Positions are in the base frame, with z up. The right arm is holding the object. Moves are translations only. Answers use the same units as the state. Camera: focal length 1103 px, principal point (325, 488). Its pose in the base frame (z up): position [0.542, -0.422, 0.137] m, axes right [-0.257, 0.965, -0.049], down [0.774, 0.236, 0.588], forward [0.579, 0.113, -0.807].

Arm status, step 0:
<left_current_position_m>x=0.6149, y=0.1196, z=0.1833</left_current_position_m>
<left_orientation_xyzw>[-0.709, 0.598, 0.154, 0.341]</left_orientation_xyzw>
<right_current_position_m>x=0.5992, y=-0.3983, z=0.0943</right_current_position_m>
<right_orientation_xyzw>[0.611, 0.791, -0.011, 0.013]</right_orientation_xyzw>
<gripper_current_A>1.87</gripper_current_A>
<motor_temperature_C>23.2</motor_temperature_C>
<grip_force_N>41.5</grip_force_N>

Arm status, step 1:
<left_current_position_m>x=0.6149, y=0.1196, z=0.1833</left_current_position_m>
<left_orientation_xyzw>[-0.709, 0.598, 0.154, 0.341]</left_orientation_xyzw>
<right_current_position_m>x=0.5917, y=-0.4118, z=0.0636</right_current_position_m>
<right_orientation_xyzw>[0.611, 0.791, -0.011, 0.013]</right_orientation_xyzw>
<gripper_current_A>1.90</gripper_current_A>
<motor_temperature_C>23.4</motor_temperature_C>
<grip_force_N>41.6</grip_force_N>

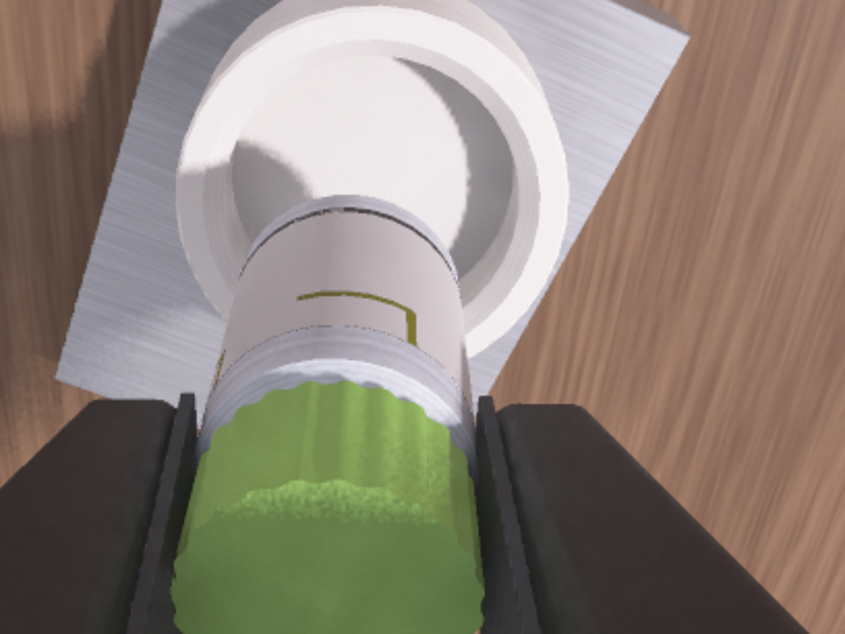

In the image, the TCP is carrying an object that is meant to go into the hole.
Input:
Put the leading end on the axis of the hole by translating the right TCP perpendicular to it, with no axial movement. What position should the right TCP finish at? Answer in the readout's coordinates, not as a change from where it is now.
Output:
x=0.5872, y=-0.4110, z=0.0636

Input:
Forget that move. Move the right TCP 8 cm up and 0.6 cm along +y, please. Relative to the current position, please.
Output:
x=0.0000, y=0.0060, z=0.0800
